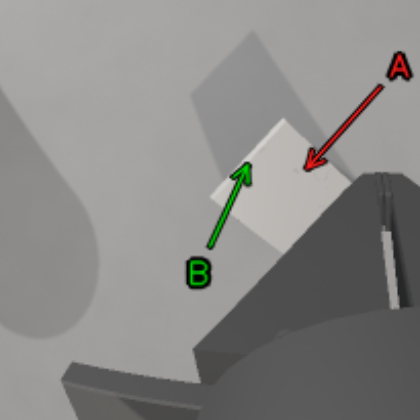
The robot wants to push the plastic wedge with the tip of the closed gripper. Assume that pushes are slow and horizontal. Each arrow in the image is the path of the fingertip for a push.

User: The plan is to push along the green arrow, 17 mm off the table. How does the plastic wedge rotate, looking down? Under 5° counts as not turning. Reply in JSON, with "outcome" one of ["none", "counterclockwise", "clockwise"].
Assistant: {"outcome": "clockwise"}

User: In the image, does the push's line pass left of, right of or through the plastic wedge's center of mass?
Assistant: Left of it

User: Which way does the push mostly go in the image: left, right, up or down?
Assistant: up
